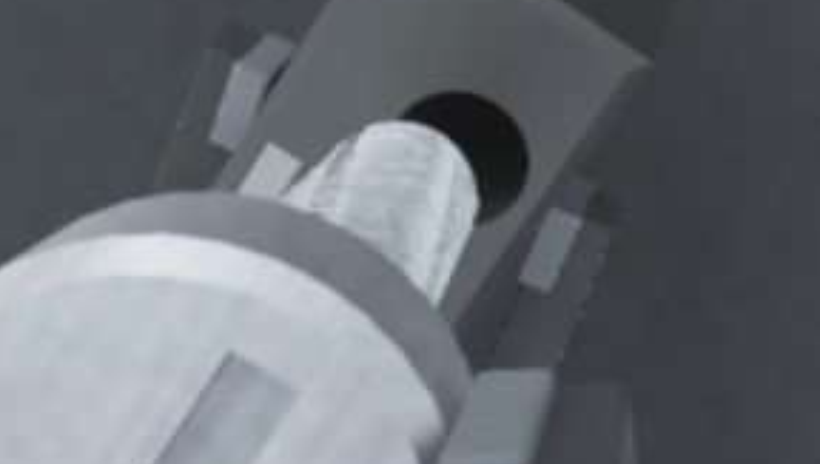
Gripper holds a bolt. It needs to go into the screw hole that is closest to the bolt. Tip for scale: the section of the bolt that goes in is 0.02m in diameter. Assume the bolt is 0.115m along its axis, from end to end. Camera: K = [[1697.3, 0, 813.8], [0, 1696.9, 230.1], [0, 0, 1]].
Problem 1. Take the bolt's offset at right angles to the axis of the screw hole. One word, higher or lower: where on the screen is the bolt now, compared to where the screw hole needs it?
higher
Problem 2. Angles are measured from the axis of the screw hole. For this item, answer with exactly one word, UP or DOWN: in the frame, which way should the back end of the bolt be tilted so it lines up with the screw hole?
DOWN
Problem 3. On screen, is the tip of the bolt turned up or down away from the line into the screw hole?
down
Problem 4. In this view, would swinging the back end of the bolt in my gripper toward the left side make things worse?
No
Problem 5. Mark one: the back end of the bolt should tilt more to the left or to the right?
left
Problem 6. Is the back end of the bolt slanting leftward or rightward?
It slants rightward.
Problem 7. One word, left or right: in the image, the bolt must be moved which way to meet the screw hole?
right
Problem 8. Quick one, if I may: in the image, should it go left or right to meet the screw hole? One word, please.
right
